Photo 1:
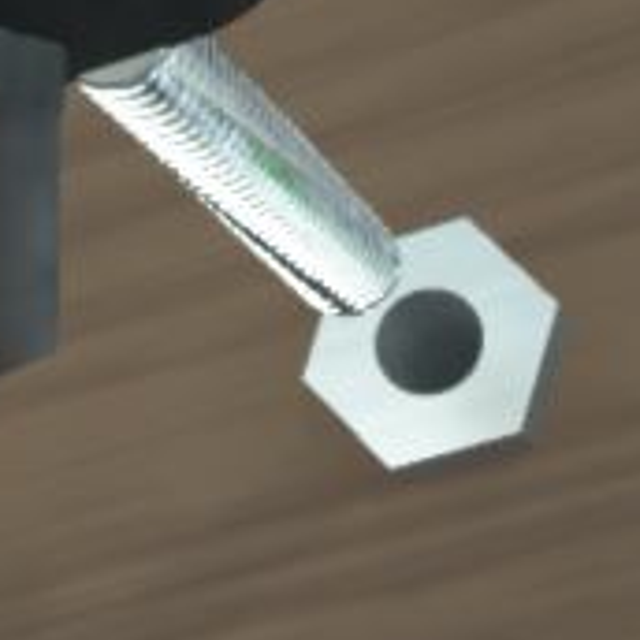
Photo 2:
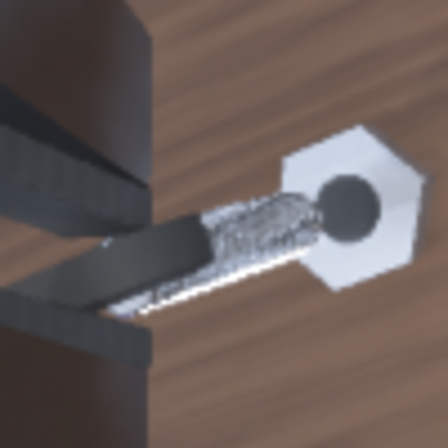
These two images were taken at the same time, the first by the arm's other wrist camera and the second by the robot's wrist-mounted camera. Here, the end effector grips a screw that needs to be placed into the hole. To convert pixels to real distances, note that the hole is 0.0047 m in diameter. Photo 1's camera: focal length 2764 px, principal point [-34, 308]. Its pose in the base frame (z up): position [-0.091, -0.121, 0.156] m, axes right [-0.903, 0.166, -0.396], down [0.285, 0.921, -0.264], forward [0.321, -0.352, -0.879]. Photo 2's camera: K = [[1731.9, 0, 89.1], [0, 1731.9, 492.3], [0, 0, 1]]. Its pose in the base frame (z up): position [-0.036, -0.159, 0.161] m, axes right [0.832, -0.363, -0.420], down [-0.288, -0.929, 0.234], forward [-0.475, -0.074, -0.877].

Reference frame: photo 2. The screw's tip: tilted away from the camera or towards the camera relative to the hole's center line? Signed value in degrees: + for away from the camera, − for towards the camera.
0

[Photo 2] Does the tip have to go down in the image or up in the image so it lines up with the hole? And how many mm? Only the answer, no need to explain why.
0.2 mm down
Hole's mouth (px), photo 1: [428, 341]
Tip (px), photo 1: [352, 269]
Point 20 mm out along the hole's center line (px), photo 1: [286, 196]
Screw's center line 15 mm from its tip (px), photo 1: [227, 143]
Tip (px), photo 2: [292, 223]
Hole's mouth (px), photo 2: [347, 209]
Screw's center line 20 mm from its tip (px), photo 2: [167, 261]
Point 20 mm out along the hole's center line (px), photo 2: [244, 241]
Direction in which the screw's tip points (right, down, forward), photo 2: [0.42, -0.23, 0.88]
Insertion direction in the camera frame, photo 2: [0.42, -0.23, 0.88]
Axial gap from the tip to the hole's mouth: 11.5 mm
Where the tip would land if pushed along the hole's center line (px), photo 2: [347, 206]
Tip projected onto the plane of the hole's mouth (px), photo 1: [428, 345]

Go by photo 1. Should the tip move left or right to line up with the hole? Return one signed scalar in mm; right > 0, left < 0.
0.0
